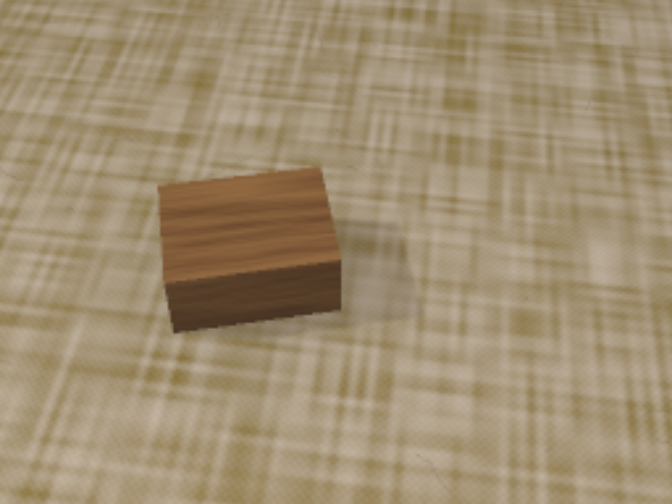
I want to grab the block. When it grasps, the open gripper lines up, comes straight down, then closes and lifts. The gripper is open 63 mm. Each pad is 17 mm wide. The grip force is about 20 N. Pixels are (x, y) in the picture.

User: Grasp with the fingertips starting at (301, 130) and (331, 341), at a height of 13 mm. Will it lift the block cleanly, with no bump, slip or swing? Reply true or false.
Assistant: true
